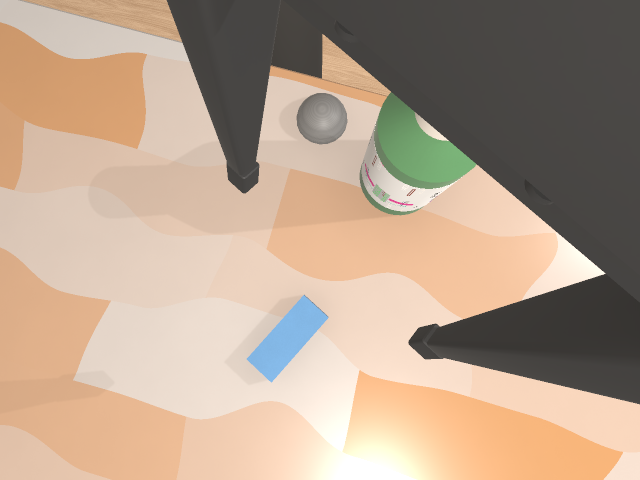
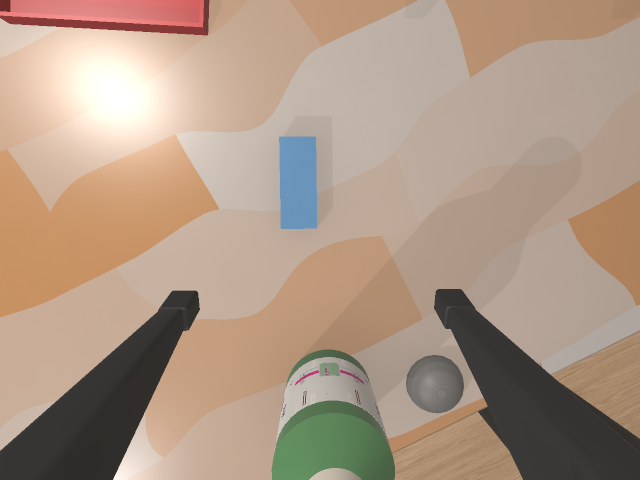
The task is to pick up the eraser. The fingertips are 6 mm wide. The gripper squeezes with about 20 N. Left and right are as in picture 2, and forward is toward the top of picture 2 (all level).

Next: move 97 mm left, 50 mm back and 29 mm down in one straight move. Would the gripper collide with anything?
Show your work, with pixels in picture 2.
Path of the gripper's tip: (317, 300) to (97, 398)
Height above the table: 117 mm to 88 mm
Nothing is in the way.
Answer: No

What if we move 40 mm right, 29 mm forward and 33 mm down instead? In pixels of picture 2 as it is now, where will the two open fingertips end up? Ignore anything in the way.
(309, 219) and (505, 218)

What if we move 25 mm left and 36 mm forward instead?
(128, 204) and (368, 203)
